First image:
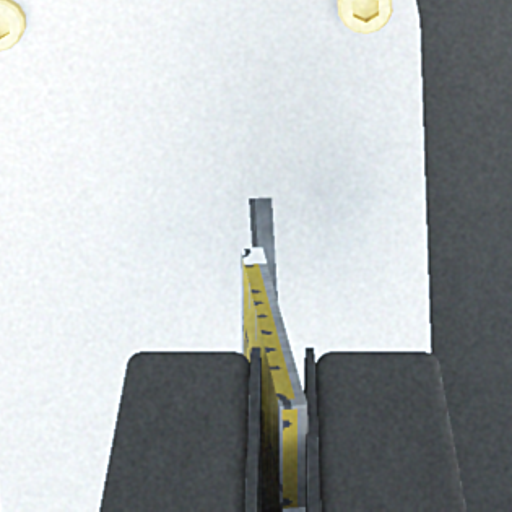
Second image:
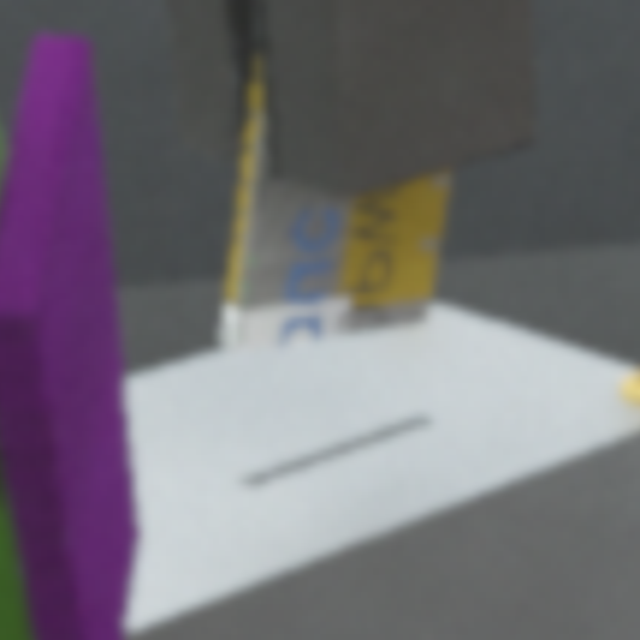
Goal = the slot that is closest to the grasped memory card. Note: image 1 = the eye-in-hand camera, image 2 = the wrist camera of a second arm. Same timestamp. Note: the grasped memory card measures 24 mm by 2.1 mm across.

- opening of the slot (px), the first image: (266, 303)
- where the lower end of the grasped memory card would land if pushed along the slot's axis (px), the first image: (255, 304)
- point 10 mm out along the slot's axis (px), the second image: (336, 354)
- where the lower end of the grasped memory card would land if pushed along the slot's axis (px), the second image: (330, 446)
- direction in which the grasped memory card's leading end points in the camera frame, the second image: [-0.16, 0.89, 0.42]
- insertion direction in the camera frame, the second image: [0.00, 0.91, 0.41]
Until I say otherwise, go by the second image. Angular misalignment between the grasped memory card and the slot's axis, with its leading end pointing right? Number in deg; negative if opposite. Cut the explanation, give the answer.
-9.1
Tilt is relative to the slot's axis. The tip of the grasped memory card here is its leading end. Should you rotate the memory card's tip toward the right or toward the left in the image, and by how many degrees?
Toward the right, 9.1°
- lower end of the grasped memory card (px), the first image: (252, 365)
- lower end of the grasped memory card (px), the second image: (327, 334)
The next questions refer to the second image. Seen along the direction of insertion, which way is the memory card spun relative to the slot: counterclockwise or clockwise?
It's spun clockwise.
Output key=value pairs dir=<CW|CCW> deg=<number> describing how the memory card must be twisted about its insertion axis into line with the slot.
dir=CCW deg=3.0
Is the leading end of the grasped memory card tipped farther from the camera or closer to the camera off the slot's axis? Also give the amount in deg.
1.9 deg farther
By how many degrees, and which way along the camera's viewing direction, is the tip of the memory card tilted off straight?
1.9° away from the camera
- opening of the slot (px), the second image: (338, 450)
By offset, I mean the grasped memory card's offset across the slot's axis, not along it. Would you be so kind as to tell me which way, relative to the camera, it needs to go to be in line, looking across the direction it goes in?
Toward the camera
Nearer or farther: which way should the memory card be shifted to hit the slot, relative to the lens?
Nearer
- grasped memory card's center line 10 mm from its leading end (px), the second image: (341, 236)
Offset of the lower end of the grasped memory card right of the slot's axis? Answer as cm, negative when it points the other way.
-0.1
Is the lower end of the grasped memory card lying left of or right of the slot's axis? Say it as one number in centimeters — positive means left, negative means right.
0.1
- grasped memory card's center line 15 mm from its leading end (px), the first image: (269, 443)
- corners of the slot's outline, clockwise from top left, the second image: (235, 480), (419, 415), (435, 421), (251, 487)
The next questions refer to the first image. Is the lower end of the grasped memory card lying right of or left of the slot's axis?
left
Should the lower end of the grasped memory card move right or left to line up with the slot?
right
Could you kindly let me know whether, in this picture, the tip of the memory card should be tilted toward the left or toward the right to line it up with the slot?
The tip should be tilted toward the right.
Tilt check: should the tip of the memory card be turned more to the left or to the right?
right
